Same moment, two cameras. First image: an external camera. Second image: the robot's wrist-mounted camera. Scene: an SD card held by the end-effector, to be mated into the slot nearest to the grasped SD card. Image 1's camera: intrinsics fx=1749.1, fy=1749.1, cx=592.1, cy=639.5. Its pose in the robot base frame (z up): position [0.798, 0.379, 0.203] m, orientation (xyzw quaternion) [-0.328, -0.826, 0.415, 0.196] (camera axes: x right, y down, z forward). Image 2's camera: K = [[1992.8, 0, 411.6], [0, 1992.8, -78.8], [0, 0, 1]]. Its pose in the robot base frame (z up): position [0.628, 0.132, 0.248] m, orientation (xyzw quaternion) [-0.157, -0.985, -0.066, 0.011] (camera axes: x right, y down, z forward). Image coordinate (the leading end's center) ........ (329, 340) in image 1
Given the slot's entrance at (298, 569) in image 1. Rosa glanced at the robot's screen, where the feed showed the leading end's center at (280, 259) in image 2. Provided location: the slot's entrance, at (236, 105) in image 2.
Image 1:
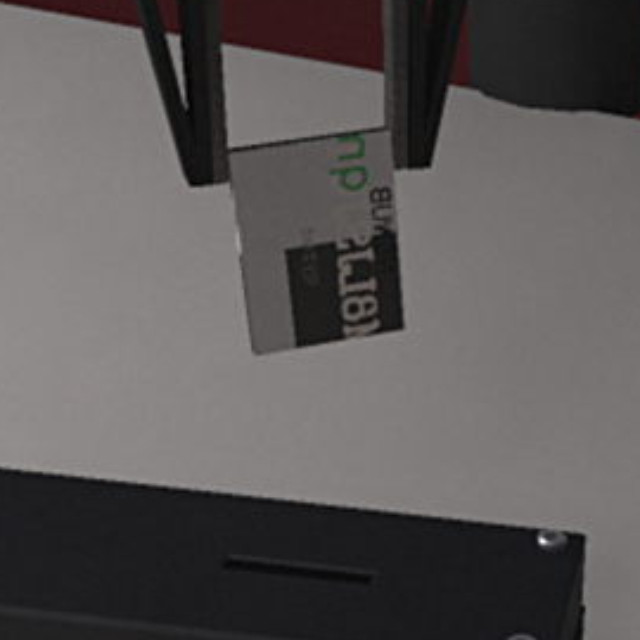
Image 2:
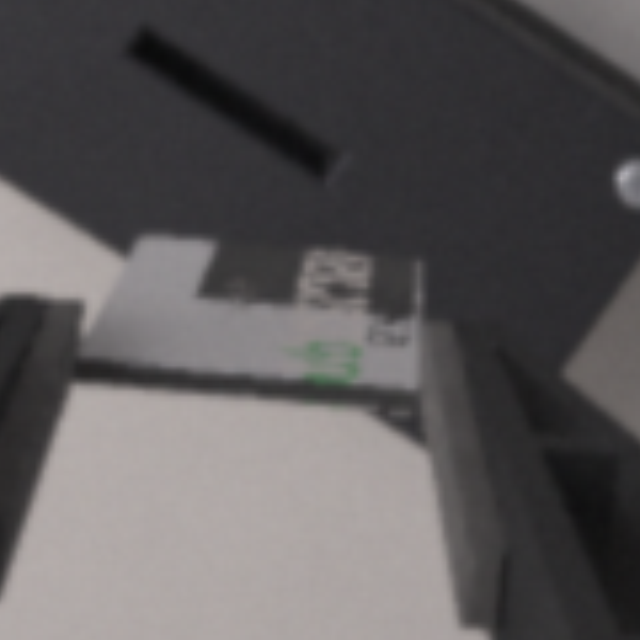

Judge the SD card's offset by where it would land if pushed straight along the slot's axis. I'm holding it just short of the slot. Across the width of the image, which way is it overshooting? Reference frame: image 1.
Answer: To the right.
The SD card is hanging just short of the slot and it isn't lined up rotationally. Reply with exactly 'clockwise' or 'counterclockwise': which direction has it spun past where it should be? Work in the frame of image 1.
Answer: counterclockwise
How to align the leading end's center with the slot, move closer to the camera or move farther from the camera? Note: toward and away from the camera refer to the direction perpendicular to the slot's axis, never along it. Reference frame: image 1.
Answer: farther
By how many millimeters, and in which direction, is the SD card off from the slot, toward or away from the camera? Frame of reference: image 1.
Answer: 1.9 mm toward the camera
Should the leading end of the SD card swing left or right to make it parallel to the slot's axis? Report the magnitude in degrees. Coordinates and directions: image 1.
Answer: 3.3 degrees left
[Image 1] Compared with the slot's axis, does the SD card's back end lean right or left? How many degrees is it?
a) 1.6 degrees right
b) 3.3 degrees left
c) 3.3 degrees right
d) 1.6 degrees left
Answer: b
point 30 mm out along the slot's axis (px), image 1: (290, 412)
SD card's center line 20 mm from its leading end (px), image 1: (316, 218)
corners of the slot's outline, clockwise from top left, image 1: (228, 555), (374, 572), (369, 583), (222, 566)
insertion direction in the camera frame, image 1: [-0.05, 0.81, 0.58]
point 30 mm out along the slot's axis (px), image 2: (221, 176)
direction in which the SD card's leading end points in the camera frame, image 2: [0.01, -0.11, 0.99]
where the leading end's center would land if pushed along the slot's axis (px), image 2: (290, 140)
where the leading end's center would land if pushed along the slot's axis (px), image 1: (338, 573)
